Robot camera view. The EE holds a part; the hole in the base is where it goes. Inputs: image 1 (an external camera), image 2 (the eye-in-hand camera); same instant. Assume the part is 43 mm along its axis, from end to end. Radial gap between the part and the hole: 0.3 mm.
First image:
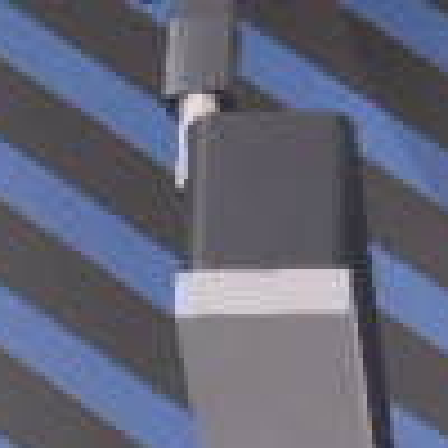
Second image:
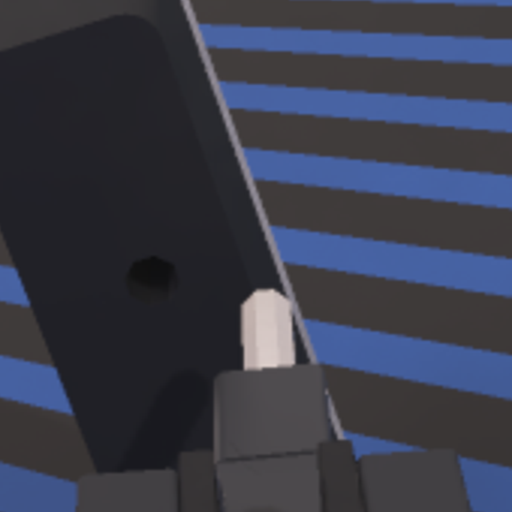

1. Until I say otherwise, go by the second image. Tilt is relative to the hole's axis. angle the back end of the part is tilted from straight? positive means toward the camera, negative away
+2°
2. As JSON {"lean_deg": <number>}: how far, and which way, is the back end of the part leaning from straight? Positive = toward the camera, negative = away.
{"lean_deg": 2}
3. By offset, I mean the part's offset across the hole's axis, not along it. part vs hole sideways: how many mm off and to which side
9.1 mm, right
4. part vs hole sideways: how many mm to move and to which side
9.1 mm, left
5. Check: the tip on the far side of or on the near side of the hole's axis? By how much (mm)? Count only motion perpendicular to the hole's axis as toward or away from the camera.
Near side, 2.4 mm
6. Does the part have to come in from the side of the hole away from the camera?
No
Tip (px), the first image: [194, 190]
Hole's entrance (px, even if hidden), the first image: [276, 252]
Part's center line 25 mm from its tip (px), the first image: [205, 12]
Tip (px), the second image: [266, 308]
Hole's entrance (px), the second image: [152, 280]
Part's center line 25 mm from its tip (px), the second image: [277, 503]
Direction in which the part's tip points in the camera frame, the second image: [0.02, -0.26, 0.97]
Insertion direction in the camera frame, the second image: [-0.01, -0.29, 0.96]
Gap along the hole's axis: 9.1 mm
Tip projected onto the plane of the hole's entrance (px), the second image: [260, 249]
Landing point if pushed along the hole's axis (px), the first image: [191, 255]
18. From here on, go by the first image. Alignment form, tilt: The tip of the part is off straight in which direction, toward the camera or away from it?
The tip is off straight by 2° away from the camera.
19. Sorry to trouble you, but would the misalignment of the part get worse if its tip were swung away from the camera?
Yes
